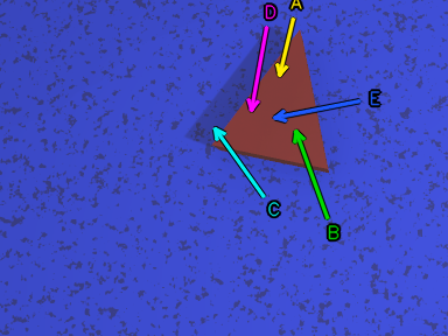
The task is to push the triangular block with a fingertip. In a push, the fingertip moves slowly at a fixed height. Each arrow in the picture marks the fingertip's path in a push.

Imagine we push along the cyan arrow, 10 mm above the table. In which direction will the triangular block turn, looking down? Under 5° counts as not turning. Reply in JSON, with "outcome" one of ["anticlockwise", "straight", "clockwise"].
{"outcome": "clockwise"}
